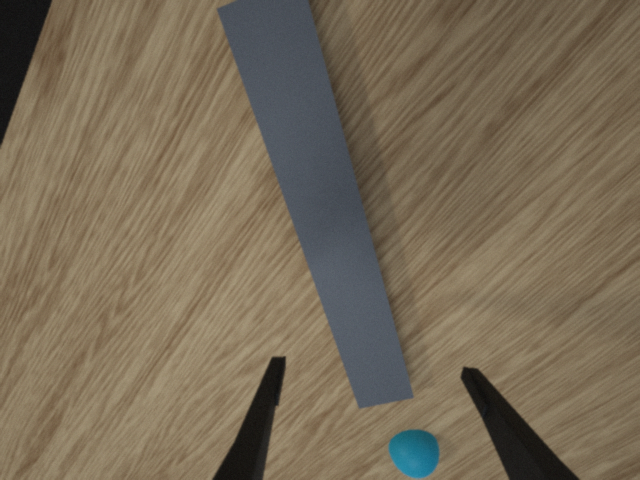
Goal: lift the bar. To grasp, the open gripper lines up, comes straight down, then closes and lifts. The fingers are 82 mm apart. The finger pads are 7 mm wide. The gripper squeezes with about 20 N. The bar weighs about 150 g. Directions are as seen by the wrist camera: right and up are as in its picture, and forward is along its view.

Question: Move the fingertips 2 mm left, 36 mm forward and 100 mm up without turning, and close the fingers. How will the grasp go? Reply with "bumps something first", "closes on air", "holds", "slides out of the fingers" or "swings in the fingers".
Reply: bumps something first
